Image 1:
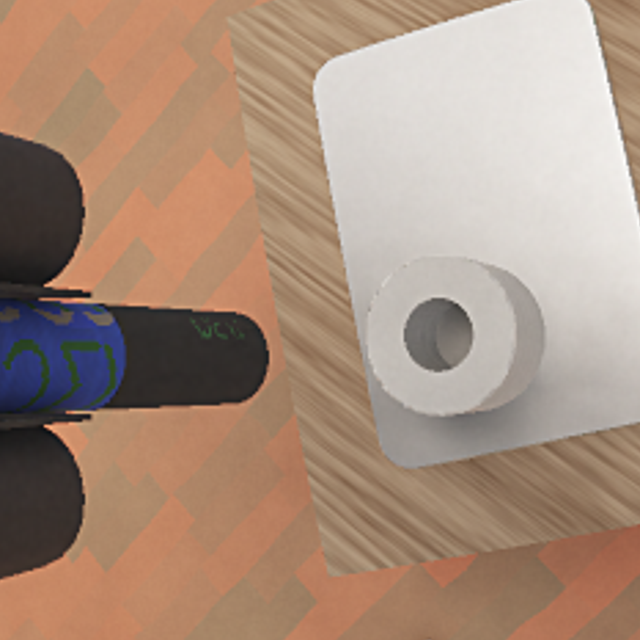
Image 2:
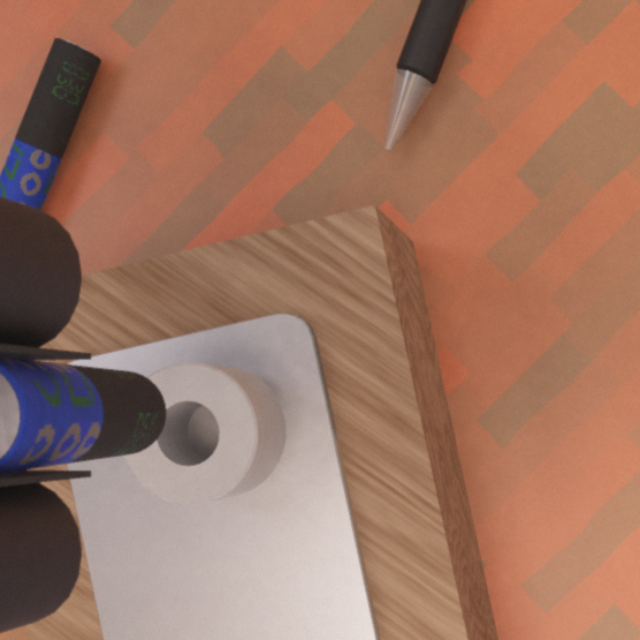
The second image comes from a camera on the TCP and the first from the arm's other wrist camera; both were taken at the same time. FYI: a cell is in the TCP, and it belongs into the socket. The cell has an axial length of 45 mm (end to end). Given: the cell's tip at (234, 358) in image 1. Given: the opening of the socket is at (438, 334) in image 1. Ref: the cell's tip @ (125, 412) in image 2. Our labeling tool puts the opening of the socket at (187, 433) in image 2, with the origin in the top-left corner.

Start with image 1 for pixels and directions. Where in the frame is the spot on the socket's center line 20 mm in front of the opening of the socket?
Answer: (386, 331)
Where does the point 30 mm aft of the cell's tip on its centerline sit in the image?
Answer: (45, 356)
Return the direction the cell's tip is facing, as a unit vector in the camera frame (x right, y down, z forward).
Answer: [0.41, 0.01, 0.91]
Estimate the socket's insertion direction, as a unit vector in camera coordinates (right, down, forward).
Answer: [0.29, 0.00, 0.96]
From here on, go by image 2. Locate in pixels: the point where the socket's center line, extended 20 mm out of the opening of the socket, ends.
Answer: (137, 436)
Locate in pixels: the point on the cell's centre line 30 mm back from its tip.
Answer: (29, 414)
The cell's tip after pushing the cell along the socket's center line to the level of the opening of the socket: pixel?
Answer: (240, 412)
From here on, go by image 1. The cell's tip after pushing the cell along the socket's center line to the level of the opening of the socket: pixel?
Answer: (381, 358)
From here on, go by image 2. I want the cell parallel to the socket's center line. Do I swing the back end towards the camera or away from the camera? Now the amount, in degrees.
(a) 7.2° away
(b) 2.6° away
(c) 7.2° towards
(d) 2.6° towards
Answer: a
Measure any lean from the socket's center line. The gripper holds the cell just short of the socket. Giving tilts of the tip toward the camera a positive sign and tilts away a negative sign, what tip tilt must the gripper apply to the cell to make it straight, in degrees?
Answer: +7.2°
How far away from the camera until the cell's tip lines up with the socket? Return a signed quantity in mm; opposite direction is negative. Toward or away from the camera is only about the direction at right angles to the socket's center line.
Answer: +9.1
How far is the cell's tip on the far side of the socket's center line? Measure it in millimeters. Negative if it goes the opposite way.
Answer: -9.1
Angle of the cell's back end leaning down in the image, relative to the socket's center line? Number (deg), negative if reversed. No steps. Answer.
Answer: +0.5
